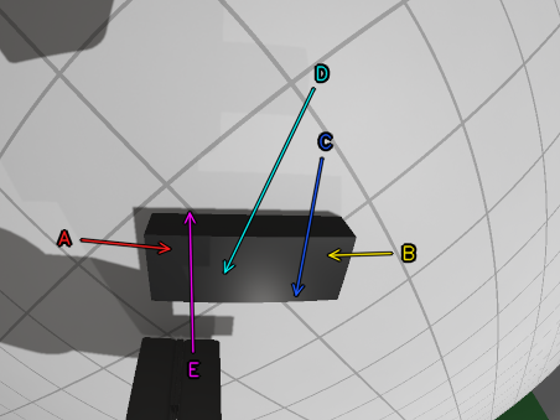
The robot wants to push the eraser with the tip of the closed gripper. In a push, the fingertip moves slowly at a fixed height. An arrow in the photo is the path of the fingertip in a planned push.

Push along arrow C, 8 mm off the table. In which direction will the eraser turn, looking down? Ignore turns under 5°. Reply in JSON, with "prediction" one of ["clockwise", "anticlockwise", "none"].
{"prediction": "clockwise"}
